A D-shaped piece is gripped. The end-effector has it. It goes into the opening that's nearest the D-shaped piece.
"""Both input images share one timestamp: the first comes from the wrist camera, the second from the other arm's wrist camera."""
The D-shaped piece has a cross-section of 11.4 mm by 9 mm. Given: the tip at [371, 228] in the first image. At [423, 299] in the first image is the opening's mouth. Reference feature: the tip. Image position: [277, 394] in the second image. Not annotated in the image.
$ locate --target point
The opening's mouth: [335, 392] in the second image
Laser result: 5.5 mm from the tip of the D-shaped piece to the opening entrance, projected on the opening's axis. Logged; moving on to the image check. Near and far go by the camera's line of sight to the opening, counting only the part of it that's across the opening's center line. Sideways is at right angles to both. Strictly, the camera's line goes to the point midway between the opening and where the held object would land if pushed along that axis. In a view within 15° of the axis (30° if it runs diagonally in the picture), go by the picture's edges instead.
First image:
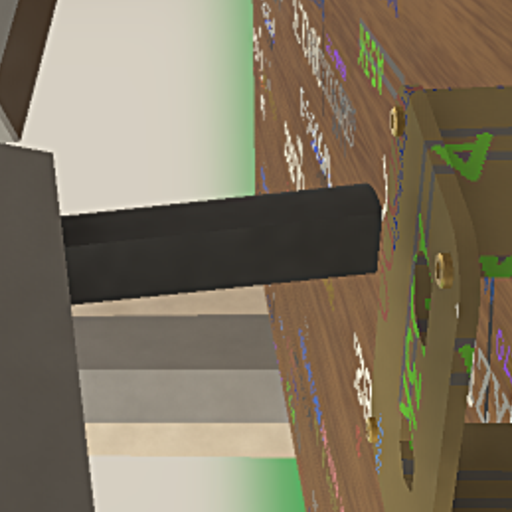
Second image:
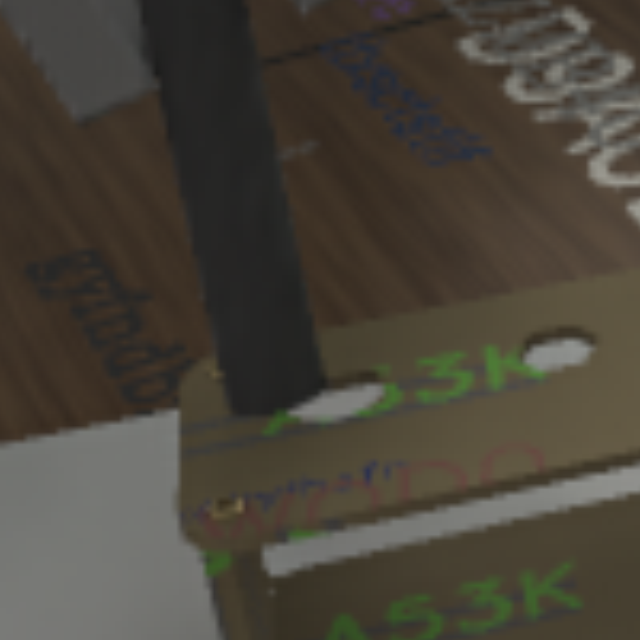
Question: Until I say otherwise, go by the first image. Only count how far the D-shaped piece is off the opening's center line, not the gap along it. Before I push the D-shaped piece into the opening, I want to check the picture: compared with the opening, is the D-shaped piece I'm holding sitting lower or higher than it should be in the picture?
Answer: higher

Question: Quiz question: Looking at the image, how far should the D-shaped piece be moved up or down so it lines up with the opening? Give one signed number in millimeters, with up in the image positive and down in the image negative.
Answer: -8.9 mm

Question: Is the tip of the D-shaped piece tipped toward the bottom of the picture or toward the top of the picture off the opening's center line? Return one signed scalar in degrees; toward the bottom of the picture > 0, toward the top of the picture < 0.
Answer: -5.0

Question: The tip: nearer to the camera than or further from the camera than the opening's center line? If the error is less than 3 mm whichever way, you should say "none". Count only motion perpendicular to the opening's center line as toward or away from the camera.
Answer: none

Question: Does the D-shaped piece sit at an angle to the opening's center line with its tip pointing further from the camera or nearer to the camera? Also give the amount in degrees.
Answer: Further, 7.8°

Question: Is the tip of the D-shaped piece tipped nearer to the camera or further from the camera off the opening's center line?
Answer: Further
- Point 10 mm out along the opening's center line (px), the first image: [339, 300]
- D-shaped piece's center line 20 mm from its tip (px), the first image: [212, 245]
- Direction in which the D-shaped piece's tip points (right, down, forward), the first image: [0.99, -0.11, -0.03]
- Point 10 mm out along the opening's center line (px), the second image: [322, 325]
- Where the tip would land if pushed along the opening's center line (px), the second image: [284, 432]
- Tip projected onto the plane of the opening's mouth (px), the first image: [417, 226]

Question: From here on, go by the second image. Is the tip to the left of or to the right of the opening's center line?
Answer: Left

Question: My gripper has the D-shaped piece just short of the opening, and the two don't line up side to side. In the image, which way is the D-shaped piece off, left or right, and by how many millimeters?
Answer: Left, 6.6 mm
